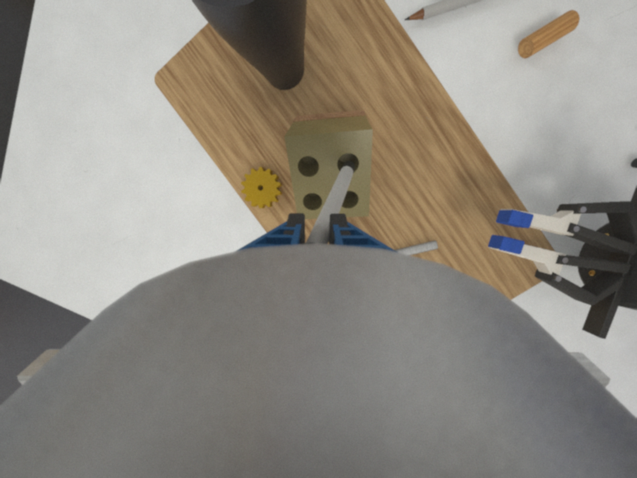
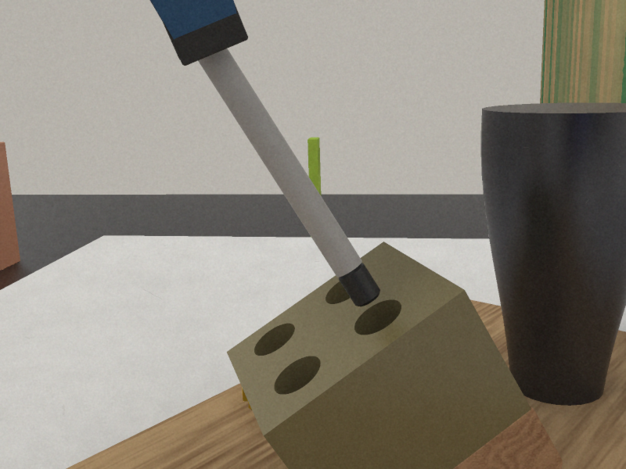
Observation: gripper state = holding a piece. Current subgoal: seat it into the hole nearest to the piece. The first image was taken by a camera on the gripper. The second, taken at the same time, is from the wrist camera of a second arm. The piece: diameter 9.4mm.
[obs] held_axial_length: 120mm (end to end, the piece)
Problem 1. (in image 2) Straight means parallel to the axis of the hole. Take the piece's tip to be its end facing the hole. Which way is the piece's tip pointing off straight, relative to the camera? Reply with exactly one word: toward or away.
toward
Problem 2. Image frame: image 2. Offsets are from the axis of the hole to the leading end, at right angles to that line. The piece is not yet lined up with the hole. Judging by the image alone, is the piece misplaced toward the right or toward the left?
Toward the right
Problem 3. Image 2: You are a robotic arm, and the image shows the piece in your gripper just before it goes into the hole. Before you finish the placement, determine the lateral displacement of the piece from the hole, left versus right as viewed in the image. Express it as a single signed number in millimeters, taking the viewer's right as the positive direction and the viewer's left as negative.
+1 mm
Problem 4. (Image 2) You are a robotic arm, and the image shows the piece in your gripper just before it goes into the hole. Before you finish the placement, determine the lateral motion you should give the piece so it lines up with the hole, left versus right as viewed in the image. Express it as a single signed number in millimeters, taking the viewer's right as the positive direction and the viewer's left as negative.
-1 mm
